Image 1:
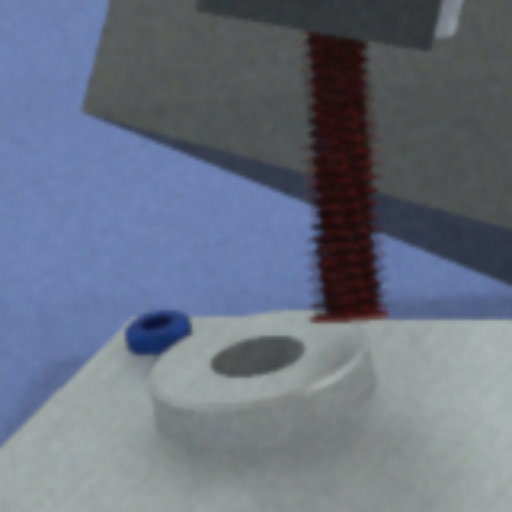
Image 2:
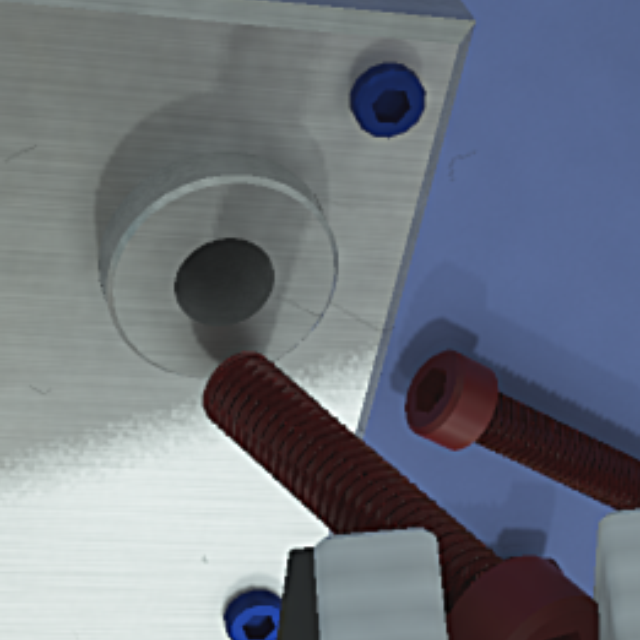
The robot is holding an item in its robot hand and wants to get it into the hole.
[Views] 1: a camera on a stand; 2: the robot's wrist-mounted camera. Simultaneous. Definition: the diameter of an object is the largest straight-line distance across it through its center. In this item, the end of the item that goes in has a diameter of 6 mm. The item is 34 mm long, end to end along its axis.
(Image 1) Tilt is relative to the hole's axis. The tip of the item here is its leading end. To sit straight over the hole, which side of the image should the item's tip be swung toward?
Right
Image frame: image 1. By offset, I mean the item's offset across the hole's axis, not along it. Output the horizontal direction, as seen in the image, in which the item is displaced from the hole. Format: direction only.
right
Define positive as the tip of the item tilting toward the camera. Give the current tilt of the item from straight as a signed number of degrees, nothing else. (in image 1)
20
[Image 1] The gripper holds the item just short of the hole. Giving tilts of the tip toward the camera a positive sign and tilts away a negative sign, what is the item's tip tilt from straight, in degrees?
+20°
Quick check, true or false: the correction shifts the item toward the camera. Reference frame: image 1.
False
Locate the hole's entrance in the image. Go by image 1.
(257, 356)
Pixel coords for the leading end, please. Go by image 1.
(349, 320)
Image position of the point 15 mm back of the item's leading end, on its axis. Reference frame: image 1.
(339, 115)
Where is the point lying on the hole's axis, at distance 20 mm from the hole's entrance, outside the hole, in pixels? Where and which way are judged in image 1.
(211, 106)
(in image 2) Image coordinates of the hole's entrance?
(224, 282)
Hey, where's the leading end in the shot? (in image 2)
(236, 386)
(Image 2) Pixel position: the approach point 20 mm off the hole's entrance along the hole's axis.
(291, 451)
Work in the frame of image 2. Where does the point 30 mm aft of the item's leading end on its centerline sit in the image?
(511, 631)
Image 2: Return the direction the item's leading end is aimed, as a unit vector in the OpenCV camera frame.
[-0.54, -0.49, 0.68]
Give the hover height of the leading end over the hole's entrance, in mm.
2.2 mm
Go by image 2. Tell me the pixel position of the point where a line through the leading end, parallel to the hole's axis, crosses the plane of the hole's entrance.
(229, 369)
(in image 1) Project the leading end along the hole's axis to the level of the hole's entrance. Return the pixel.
(354, 347)
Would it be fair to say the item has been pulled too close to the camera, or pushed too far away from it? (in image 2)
pushed
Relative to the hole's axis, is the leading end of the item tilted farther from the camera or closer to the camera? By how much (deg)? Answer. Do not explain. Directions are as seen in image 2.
Closer, 8°
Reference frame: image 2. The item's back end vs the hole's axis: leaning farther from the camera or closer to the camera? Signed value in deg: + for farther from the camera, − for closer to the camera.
8
